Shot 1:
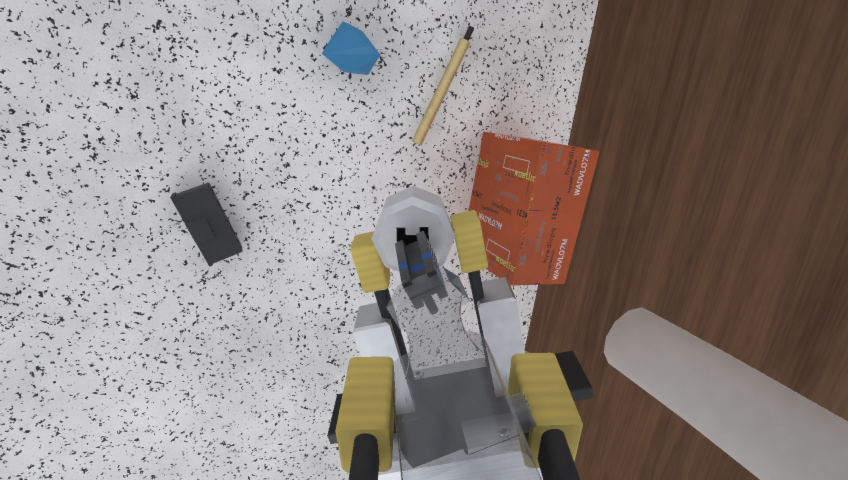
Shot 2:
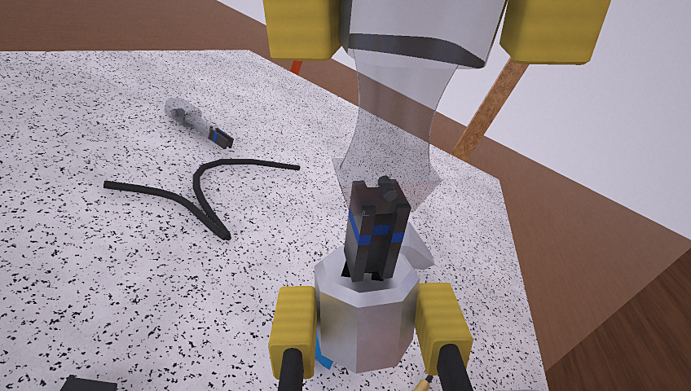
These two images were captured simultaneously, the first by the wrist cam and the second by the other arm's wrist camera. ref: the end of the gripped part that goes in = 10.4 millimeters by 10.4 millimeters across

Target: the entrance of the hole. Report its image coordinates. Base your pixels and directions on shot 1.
(412, 242)
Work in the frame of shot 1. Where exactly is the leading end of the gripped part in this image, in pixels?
(415, 248)
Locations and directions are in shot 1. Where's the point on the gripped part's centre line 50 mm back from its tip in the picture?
(442, 359)
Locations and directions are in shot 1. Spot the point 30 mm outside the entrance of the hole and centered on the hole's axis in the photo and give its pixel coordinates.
(411, 275)
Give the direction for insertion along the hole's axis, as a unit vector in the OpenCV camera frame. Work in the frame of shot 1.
[-0.01, -0.29, 0.96]
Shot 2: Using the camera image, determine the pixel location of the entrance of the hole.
(364, 266)
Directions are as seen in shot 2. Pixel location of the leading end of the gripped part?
(366, 265)
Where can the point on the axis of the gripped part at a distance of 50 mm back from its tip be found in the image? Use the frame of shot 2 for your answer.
(405, 69)
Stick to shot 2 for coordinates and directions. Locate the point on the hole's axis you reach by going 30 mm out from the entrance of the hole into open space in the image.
(368, 157)
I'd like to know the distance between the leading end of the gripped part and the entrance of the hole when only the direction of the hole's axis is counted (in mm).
1.6 mm
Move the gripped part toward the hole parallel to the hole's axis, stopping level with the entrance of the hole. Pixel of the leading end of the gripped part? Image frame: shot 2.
(366, 270)
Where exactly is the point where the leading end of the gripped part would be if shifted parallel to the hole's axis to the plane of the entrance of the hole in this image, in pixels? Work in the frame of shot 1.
(415, 246)
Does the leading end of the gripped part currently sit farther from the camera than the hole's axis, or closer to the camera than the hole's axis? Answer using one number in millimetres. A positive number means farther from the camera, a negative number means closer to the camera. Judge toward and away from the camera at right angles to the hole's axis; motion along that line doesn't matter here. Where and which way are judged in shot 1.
1.5
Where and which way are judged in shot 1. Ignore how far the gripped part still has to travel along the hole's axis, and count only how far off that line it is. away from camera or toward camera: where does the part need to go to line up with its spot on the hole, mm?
toward camera, 1.5 mm
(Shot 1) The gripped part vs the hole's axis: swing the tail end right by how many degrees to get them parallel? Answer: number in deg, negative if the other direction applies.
-8
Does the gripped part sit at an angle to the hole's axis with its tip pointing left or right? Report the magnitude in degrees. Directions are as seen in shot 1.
Left, 8°
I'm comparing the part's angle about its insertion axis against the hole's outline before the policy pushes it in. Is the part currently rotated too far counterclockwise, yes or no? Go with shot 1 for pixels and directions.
Yes.
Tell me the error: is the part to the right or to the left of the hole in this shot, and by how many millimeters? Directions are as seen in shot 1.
To the right, 0.9 millimeters
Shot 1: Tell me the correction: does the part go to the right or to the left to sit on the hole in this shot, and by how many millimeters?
To the left, 0.9 millimeters
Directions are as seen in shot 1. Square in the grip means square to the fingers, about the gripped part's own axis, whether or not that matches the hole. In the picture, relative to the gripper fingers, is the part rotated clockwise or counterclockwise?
It's rotated counterclockwise.
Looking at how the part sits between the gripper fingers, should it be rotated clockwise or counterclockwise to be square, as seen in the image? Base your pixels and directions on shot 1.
Clockwise
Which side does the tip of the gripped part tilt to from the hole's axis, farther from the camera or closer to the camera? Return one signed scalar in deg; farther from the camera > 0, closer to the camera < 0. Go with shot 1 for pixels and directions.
-13
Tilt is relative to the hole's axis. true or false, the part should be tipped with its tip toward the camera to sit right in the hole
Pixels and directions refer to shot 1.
false
